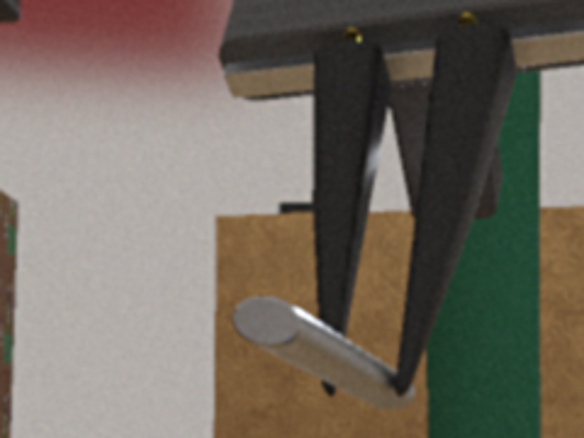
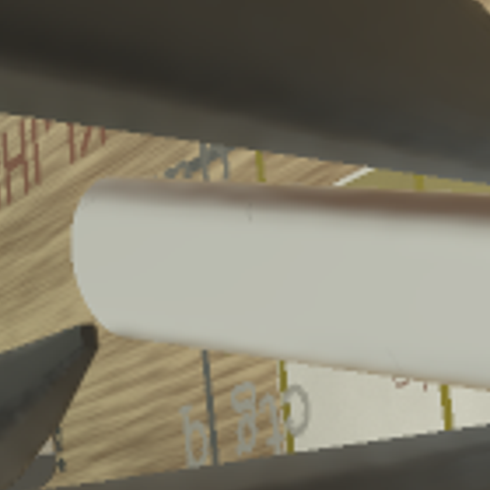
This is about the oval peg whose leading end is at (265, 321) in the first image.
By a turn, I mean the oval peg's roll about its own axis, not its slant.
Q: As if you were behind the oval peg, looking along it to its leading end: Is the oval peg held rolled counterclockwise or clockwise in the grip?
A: Counterclockwise
